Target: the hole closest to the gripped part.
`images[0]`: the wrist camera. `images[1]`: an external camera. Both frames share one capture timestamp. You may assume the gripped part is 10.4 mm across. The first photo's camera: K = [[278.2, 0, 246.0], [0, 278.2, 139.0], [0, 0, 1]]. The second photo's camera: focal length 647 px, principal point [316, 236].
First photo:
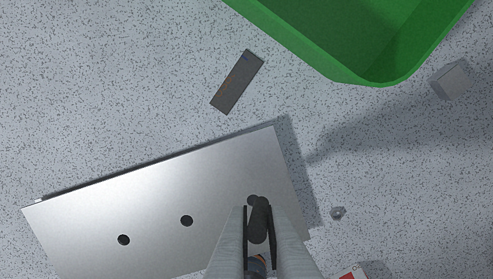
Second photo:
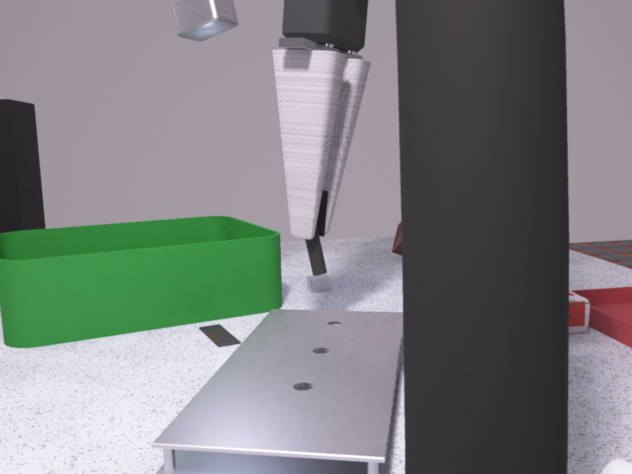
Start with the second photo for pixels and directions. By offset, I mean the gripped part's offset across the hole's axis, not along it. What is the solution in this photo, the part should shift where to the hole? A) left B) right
B

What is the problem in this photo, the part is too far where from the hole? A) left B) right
A

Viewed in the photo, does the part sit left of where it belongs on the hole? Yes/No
Yes

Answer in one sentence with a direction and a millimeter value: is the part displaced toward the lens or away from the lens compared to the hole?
It is displaced 12 mm away from the lens.

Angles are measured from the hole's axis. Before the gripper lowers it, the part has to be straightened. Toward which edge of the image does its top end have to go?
Right

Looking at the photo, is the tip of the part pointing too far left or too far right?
It's pointing too far right.
